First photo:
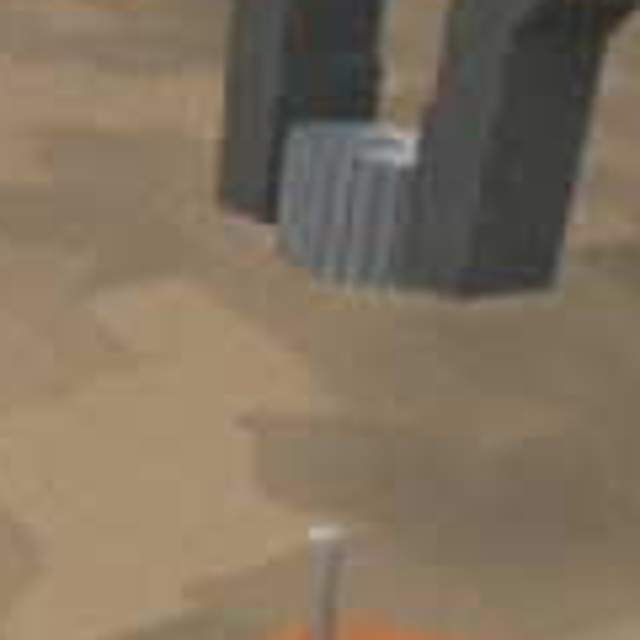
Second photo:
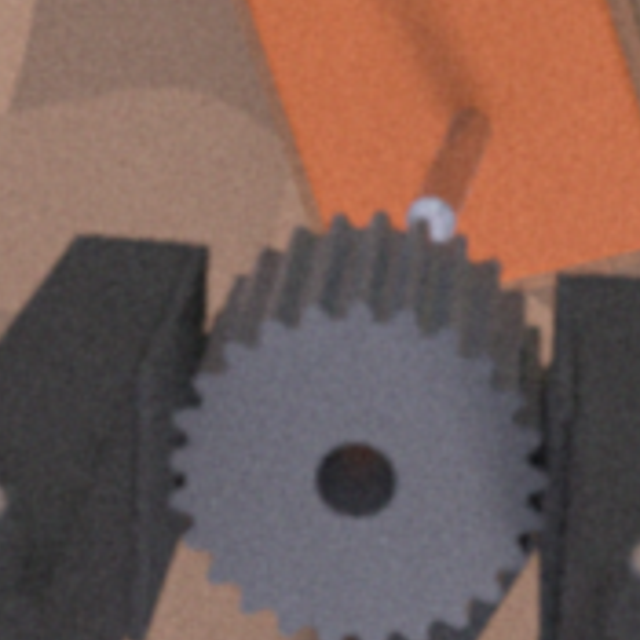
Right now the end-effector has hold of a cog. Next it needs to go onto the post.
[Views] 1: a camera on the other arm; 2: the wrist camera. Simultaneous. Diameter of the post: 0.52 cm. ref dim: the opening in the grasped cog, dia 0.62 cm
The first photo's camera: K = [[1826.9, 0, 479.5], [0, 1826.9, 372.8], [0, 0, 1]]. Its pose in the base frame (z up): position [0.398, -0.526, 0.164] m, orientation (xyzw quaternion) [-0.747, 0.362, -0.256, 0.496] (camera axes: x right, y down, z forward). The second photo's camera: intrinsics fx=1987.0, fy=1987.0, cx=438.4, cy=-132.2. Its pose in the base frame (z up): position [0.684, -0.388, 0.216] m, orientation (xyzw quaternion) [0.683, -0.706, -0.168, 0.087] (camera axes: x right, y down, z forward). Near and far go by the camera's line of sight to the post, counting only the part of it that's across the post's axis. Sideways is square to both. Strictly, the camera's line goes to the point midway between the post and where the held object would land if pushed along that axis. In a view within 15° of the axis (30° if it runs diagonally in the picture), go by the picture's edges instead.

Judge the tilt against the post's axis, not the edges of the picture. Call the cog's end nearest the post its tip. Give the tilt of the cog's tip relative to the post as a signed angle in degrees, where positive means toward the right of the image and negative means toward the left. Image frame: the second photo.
-6°
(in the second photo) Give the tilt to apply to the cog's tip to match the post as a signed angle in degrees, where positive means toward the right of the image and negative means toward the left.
+6°
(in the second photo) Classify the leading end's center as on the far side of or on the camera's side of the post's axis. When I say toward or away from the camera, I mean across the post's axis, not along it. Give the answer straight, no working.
Camera's side
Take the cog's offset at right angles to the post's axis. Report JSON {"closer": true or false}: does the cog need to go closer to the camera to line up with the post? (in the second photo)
{"closer": false}
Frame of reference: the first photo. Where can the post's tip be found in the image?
[323, 530]
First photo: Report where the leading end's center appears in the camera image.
[370, 263]
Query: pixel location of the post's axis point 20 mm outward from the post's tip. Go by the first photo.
[332, 400]
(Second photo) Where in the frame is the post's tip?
[429, 225]
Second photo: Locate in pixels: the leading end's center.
[376, 370]
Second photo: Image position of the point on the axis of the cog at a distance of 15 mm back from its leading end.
[359, 462]
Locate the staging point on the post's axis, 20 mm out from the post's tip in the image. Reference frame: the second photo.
[393, 307]
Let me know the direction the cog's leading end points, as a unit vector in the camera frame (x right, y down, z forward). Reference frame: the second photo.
[0.06, -0.21, 0.98]
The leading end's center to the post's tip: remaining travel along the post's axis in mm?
40.3 mm
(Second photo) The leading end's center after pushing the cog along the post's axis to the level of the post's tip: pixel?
[451, 192]
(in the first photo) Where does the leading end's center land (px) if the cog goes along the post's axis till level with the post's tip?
[352, 529]
